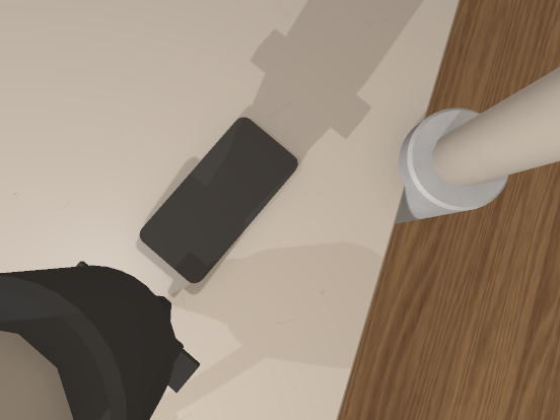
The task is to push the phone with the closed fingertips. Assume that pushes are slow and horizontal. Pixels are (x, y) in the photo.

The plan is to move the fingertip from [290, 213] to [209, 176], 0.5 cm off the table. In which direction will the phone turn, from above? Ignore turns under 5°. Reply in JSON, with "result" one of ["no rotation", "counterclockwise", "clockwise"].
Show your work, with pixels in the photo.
In the photo, it goes mostly left.
The center of mass is at [219, 199].
The push's line passes above the center of mass.
Pushing left, above the center of mass, turns it counterclockwise.
Answer: {"result": "counterclockwise"}
